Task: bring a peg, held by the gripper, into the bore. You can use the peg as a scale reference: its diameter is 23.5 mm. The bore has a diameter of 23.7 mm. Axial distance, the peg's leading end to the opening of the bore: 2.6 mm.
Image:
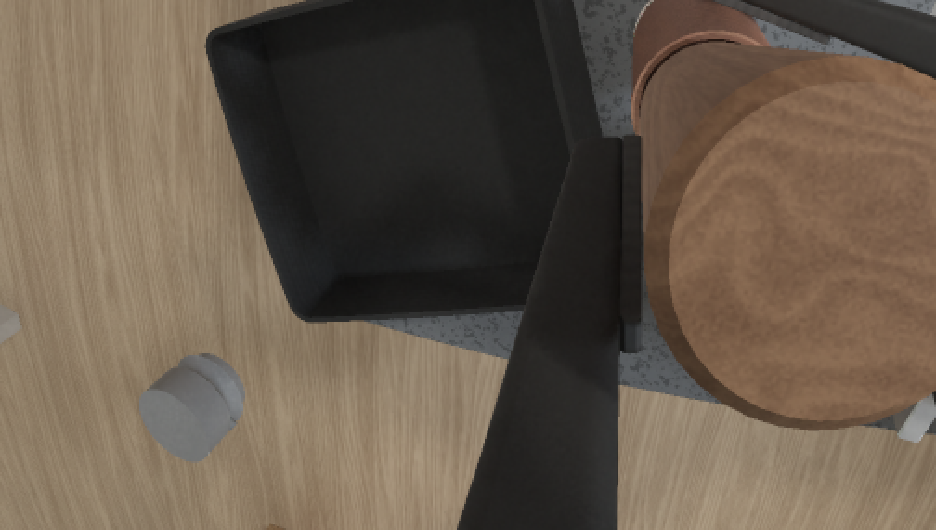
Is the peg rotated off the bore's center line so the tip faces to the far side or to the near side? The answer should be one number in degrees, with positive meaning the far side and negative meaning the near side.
13.2
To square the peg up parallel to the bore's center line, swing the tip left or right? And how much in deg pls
3.8 degrees right
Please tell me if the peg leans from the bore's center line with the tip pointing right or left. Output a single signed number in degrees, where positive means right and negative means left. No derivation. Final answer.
-3.8
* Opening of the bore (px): (713, 111)
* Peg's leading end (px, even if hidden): (715, 117)
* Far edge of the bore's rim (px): (731, 177)
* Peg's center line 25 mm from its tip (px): (734, 137)
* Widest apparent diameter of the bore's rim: 149 px
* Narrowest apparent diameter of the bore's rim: 139 px
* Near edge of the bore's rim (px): (695, 41)
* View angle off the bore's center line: 19.9 degrees
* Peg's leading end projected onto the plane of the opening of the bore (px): (713, 111)
